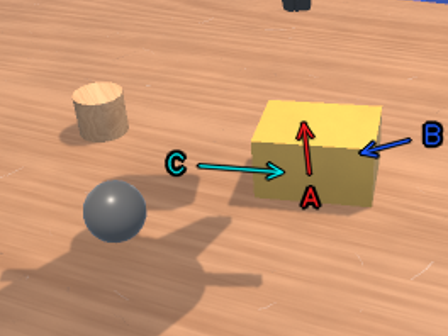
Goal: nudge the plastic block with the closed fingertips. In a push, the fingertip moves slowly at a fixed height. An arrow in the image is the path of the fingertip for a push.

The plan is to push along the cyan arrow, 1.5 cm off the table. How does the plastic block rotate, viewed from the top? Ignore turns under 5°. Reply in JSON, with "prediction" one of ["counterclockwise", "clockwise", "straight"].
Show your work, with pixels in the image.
The push goes from [199, 165] to [282, 172].
In the image, it goes mostly right.
The center of mass is at [318, 151]. Projected to the push's height, it's at [318, 160].
The push's line passes below the center of mass.
Pushing right, below the center of mass, turns it counterclockwise.
Answer: {"prediction": "counterclockwise"}
